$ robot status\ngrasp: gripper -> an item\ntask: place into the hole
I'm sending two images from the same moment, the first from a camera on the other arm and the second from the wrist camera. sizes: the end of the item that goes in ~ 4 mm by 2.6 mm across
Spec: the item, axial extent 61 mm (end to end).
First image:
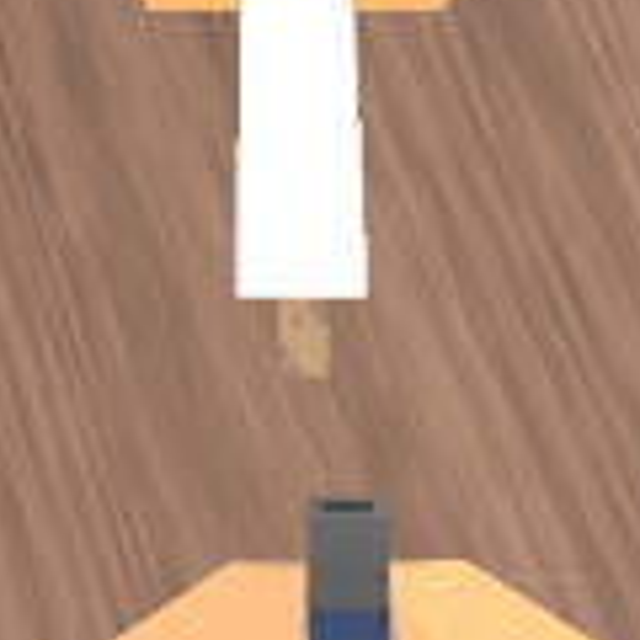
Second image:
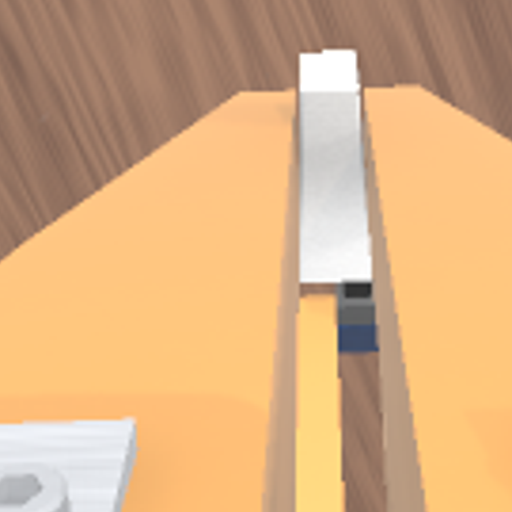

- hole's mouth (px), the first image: (347, 506)
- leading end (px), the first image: (304, 372)
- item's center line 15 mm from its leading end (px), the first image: (301, 186)
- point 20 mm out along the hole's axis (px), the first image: (344, 269)
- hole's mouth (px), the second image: (357, 288)
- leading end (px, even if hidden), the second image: (335, 271)
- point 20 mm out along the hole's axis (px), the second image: (358, 237)
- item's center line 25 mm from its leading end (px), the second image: (333, 205)
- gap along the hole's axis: 0.0120 m
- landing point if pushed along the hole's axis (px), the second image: (336, 300)
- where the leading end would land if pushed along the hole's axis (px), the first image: (307, 513)

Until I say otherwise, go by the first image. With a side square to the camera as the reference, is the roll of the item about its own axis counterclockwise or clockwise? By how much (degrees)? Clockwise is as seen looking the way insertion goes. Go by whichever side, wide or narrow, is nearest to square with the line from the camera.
Unclear from this view: probably between 21.0 deg clockwise and 30.0 deg counterclockwise. I'd look again from closer, or from another side.

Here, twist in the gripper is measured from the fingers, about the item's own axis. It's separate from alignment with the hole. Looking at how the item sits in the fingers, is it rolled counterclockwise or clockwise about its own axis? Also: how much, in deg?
Can't tell exactly from this view: probably between 26.0 deg clockwise and 10.0 deg counterclockwise. I'd look again from closer, or from another side.

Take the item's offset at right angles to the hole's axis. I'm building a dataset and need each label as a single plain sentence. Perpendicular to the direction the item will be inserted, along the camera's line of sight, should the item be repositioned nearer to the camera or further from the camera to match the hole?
It should be repositioned further from the camera.

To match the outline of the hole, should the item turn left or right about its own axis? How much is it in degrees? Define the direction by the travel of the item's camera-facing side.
Can't tell exactly from this view: somewhere between 5.0 deg left and 31.0 deg right. I'd look again from closer, or from another side.

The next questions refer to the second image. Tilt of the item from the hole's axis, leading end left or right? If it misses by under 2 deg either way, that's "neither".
neither
